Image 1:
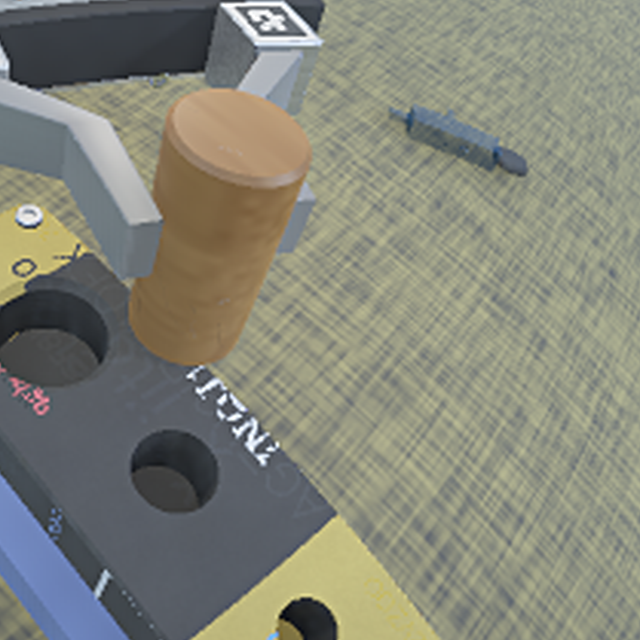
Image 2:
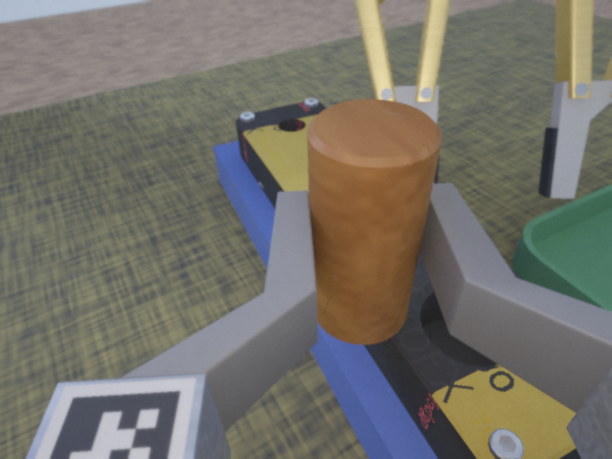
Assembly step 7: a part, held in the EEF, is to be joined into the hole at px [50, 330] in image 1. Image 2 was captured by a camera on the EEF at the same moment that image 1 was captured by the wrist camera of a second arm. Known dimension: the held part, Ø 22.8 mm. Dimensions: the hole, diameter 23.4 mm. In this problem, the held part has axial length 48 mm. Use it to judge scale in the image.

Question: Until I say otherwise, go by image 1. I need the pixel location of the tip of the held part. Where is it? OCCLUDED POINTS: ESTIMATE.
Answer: [184, 320]
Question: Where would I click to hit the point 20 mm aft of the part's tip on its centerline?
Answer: [205, 253]
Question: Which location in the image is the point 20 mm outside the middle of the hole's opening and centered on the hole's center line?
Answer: [55, 264]
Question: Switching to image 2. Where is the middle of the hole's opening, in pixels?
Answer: [471, 317]
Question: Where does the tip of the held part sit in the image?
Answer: [359, 306]
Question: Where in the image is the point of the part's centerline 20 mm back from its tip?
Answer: [363, 247]
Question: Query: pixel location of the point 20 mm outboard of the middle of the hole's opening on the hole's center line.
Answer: [492, 257]
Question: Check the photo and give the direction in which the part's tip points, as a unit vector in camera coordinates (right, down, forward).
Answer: [0.02, 0.76, 0.65]
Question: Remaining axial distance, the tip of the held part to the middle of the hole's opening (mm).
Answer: 1 mm
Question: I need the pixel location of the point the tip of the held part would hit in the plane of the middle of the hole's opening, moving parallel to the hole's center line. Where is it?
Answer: [358, 309]
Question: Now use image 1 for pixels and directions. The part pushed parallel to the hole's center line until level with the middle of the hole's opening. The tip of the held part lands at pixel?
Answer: [183, 323]
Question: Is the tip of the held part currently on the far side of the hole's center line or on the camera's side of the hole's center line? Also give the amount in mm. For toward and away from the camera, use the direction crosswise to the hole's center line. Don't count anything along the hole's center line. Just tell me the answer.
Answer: 9 mm to the far side
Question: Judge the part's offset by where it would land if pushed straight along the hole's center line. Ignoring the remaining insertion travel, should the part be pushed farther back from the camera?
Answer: No.
